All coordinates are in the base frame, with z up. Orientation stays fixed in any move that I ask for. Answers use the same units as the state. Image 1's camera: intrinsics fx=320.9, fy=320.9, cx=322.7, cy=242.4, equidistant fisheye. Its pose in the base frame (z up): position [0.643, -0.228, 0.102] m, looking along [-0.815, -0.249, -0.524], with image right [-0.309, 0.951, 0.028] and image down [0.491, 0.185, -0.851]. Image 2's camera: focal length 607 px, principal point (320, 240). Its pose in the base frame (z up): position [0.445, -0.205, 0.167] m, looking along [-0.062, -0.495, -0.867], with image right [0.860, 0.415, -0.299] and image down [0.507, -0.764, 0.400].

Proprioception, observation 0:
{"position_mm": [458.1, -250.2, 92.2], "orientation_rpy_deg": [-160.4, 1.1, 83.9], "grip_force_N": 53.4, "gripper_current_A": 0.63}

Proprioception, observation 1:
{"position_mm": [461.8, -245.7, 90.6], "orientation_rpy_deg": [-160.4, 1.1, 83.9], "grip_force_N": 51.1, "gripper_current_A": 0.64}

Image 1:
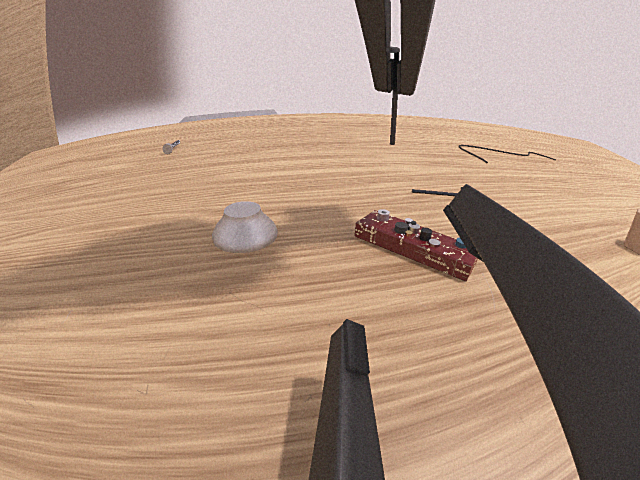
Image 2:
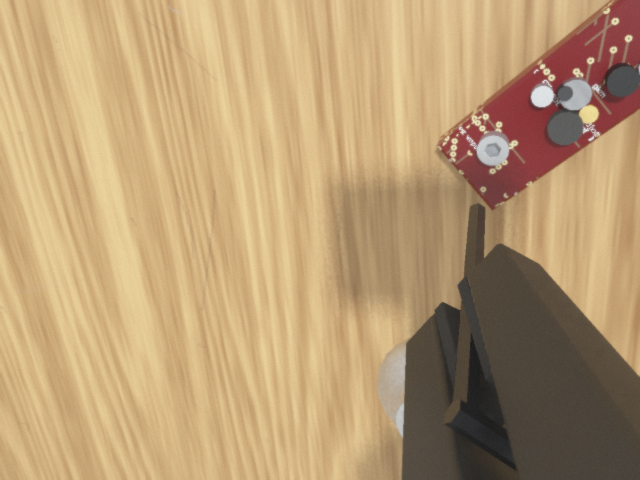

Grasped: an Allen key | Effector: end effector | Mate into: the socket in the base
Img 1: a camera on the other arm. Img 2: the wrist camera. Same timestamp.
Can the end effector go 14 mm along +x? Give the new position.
[475.8, -245.7, 90.6]
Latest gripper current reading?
0.64 A
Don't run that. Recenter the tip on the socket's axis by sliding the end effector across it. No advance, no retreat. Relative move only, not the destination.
[0.9, -0.3, 0.0]
